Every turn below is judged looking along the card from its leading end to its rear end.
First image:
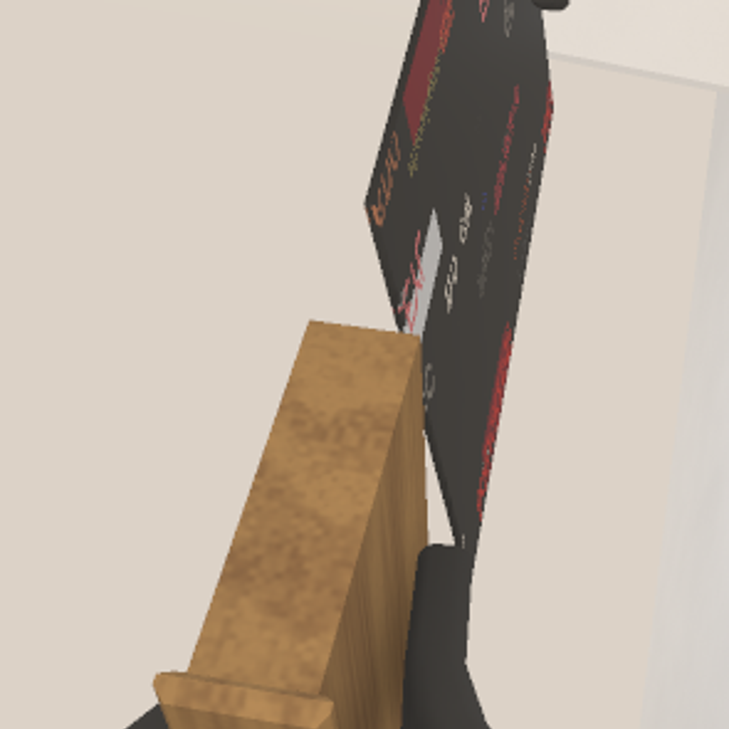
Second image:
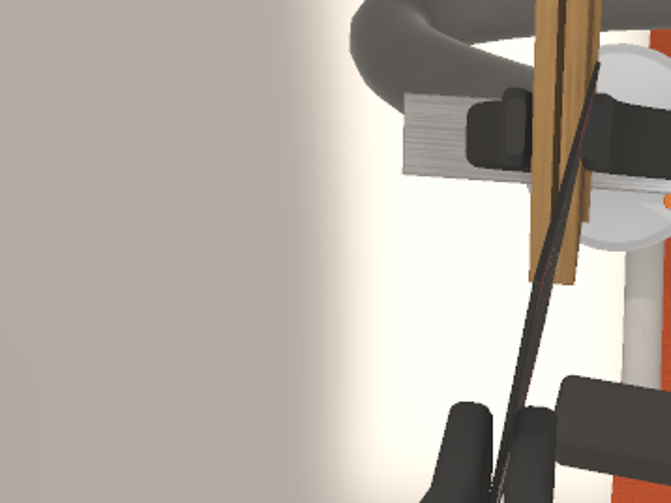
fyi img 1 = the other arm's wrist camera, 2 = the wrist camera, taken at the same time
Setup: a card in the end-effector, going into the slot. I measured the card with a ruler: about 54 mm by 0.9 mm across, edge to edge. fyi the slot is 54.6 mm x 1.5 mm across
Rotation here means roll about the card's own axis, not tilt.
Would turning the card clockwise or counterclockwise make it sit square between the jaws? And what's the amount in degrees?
Clockwise, 9°
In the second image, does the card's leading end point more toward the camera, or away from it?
Away
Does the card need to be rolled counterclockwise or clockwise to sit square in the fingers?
Clockwise
